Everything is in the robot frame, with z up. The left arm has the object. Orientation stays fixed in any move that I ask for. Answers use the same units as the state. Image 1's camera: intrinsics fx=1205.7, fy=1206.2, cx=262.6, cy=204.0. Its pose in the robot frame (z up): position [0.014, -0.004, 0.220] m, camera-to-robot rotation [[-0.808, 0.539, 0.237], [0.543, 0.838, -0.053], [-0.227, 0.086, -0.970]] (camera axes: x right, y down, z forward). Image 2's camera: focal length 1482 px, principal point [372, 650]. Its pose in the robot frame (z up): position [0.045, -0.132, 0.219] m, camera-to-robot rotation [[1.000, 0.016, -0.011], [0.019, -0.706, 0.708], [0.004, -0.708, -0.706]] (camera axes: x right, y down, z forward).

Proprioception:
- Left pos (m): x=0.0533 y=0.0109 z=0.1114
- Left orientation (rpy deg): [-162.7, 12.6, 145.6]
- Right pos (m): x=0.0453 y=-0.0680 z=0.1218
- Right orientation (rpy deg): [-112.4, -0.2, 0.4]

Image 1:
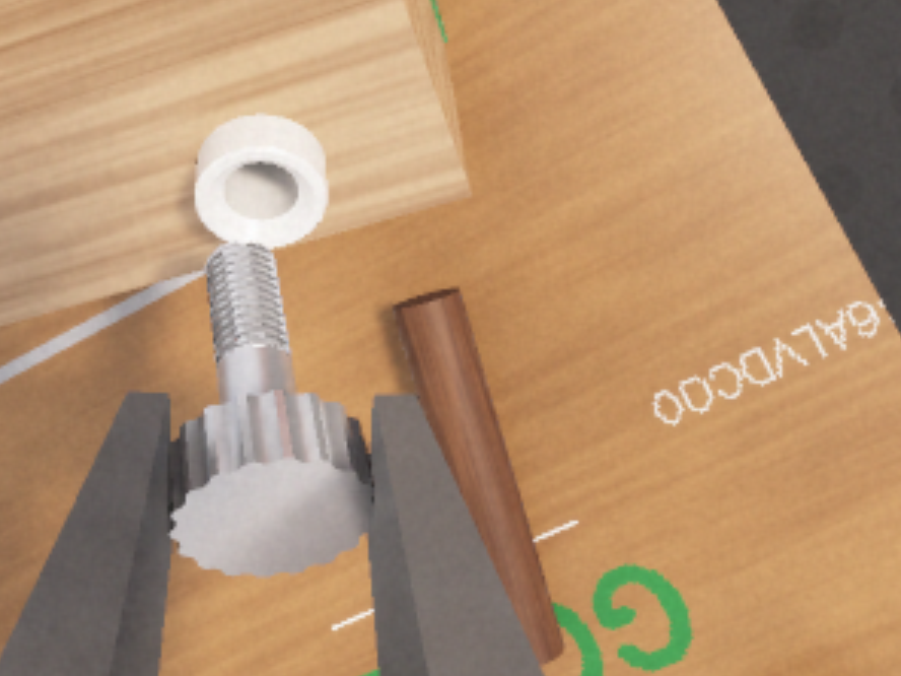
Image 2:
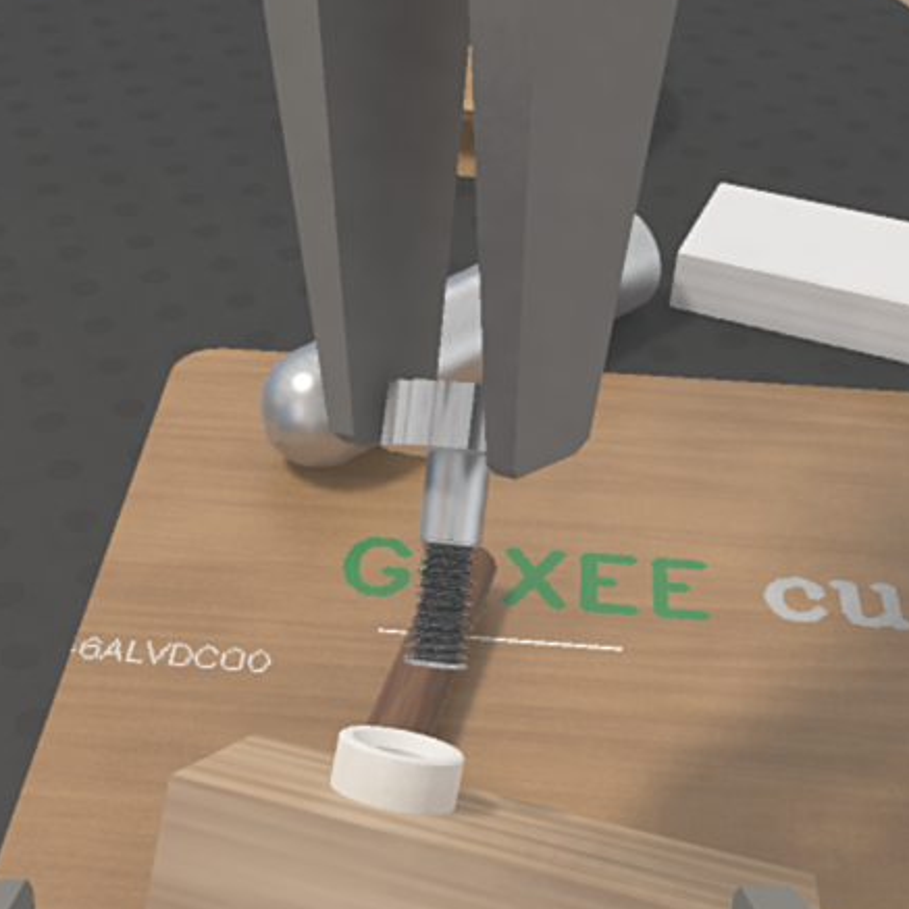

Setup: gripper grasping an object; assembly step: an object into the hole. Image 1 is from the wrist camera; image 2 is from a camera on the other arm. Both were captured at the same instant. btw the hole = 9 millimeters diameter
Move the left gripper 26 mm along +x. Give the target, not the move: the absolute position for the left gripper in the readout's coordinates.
x=0.0793 y=0.0109 z=0.1114
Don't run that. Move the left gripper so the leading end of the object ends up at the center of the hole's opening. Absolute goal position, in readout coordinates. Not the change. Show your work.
Now at x=0.0533 y=0.0109 z=0.1114
Move by x=-0.0037 y=-0.0049 z=-0.0086
x: 0.0533 - 0.0037 = 0.0496
y: 0.0109 - 0.0049 = 0.0060
z: 0.1114 - 0.0086 = 0.1028
So: x=0.0496 y=0.0060 z=0.1028
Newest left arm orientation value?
[-162.7, 12.6, 145.6]
